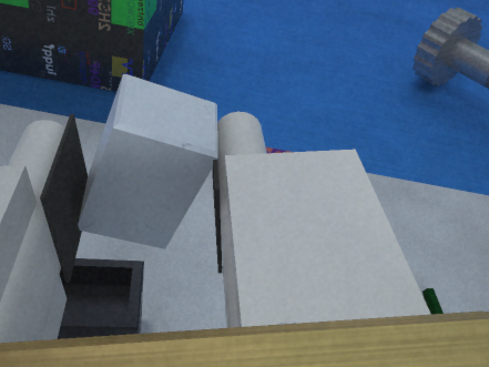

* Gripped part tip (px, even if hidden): (124, 213)
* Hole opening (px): (90, 290)
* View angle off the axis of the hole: 38 deg
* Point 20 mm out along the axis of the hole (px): (86, 228)
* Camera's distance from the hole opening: 12.4 cm
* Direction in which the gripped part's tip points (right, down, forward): [-0.41, 0.64, 0.65]
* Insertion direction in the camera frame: [-0.15, 0.76, 0.63]
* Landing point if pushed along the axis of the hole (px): (123, 294)
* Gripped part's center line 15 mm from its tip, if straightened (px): (125, 153)

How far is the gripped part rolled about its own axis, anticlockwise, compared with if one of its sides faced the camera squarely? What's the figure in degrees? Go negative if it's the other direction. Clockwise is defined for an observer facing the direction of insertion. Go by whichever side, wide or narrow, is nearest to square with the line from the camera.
13

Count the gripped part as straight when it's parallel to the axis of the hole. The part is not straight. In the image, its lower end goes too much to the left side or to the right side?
left

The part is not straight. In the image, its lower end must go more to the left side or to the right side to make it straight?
right

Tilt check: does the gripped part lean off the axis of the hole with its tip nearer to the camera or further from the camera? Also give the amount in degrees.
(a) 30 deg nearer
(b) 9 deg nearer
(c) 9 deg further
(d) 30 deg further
c

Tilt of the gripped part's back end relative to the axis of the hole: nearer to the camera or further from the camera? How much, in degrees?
9 deg nearer
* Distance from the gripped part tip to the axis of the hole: 7 mm
